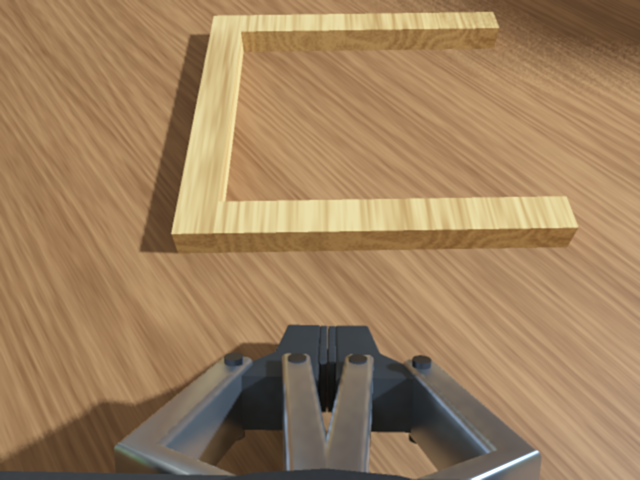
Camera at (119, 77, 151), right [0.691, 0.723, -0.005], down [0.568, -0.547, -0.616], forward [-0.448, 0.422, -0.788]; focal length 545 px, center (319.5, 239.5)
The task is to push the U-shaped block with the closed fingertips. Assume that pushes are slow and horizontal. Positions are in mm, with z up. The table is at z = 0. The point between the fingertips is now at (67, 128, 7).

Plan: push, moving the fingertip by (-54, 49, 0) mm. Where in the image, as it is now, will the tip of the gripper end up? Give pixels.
(320, 169)

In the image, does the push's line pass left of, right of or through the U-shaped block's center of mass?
Through it

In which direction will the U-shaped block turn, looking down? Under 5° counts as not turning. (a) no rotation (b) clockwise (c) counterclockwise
a
